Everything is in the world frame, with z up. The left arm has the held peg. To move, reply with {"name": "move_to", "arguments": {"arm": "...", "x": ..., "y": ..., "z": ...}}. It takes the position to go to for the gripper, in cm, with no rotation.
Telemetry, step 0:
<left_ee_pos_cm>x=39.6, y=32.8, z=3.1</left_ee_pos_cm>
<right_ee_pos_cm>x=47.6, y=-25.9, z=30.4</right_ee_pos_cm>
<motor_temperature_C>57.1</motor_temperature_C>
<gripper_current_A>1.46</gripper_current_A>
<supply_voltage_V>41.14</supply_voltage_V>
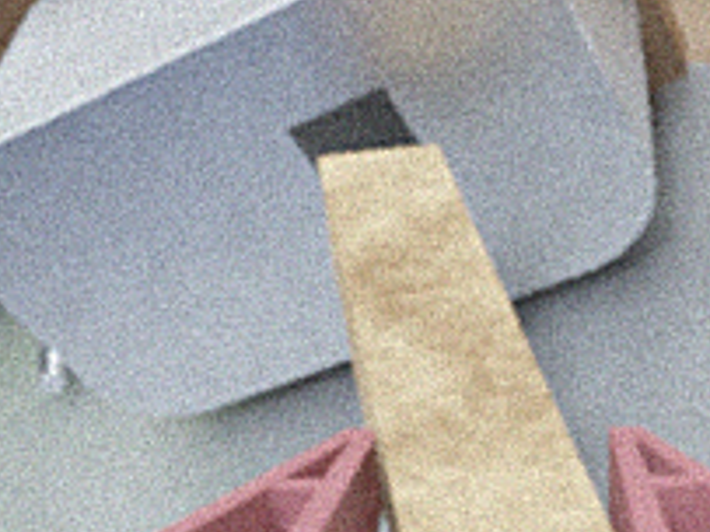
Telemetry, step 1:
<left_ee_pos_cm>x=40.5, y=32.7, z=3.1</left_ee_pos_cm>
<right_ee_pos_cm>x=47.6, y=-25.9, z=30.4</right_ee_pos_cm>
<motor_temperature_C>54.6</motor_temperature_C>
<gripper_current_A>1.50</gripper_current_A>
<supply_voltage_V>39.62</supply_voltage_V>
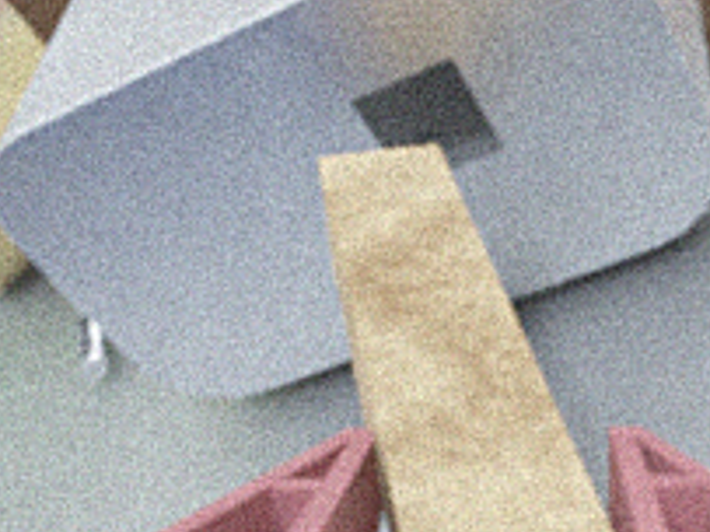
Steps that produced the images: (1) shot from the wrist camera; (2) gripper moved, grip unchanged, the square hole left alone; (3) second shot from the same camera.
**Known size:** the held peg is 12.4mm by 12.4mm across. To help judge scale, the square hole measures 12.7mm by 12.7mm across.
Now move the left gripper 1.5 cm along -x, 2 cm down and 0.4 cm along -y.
{"name": "move_to", "arguments": {"arm": "left", "x": 39.0, "y": 32.3, "z": 1.1}}
